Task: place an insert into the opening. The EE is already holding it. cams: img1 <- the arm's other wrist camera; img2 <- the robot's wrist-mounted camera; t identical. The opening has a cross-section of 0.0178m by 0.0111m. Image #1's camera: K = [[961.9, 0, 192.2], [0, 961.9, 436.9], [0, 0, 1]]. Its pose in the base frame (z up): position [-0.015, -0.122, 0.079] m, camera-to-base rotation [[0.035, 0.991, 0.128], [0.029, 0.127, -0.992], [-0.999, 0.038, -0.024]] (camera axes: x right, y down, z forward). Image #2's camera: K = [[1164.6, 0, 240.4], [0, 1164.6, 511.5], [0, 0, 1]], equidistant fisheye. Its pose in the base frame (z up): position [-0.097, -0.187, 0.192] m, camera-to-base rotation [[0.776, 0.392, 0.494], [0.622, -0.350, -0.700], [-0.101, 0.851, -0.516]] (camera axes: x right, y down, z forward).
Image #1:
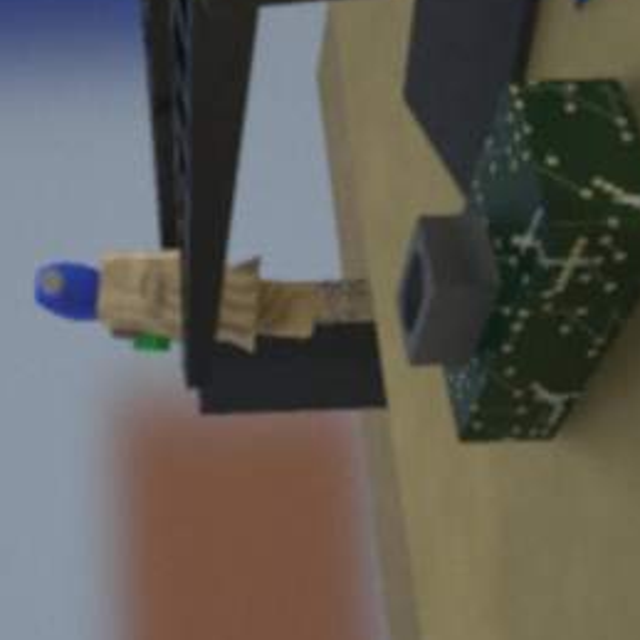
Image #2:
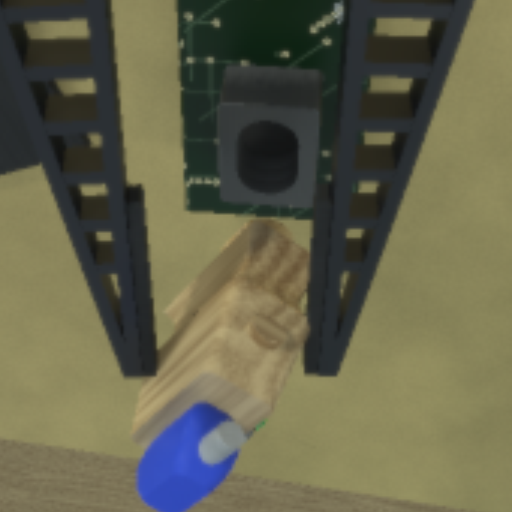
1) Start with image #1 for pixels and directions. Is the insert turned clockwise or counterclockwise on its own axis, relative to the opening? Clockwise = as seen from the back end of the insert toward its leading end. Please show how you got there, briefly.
Across its leading end, its midline runs from (310, 334) to (314, 287)
Matched to the opening, that would run from (311, 329) to (312, 292)
So it's rolled about 32° clockwise
So: clockwise
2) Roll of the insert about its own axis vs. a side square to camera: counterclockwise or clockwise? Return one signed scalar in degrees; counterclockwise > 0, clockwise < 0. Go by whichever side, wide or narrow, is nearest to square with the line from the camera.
8
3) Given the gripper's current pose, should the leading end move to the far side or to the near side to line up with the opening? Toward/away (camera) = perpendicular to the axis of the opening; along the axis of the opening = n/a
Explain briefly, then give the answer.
Image #1: leading end at (312, 311), opening at (412, 293)
Image #2: leading end at (258, 246), opening at (267, 158)
Let g be the gap along the axis, d the offset away from image #1's camera, and s the offset downward in image #1
s ≈ 2.6 mm
In image #1 it looks 18.8 mm out along the axis: 0.97 g + 0.25 d = 18.8
In image #2 it looks 0.4 mm across the axis (right is positive): -0.56 d + 0.83 s = 0.4
Solving: g = 18.6 mm, d = 3.1 mm
So: near side
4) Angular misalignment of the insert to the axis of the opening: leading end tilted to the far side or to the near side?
near side
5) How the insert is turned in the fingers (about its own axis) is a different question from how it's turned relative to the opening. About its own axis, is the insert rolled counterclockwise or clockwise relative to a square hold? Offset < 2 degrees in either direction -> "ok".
clockwise
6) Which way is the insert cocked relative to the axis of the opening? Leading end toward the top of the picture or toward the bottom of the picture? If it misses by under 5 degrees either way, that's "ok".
down
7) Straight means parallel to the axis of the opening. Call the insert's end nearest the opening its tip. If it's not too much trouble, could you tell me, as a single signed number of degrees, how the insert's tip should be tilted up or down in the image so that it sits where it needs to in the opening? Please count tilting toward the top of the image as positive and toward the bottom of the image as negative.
+6°
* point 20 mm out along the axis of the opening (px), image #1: (307, 297)
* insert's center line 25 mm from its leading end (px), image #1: (182, 301)
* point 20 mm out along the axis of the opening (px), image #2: (257, 235)
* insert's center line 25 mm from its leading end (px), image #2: (221, 354)
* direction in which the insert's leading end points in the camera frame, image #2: [0.24, -0.83, 0.50]
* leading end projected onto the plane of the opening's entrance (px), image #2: (267, 174)
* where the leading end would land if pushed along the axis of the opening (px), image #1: (408, 307)
